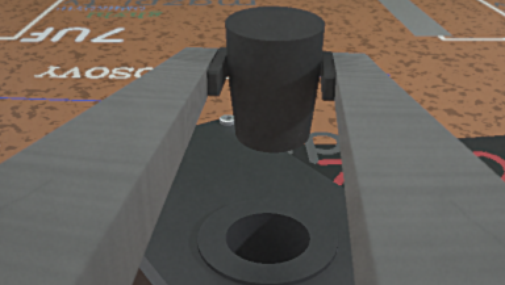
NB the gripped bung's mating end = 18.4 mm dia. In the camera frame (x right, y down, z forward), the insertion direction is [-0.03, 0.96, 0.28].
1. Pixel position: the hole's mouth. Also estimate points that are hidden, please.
(267, 236)
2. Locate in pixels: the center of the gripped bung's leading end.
(272, 132)
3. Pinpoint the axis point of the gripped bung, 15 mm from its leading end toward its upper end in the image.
(274, 68)
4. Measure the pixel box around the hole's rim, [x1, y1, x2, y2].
[225, 212, 310, 263]
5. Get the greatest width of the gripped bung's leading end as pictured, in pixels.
74 px
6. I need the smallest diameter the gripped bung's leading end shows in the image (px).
39 px
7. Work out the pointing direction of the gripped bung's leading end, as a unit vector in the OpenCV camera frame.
[-0.03, 0.94, 0.35]
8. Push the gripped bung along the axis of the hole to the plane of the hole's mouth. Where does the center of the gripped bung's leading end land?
(271, 223)
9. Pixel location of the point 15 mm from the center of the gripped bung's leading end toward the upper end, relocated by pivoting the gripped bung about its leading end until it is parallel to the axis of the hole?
(274, 66)
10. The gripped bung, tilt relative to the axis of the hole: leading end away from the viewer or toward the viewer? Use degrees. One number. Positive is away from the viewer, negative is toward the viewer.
4
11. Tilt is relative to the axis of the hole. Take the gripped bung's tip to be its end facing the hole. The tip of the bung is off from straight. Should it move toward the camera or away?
toward
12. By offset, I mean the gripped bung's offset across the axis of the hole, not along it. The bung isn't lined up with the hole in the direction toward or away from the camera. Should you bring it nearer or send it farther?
Nearer
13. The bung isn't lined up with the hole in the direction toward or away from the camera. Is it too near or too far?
Too far
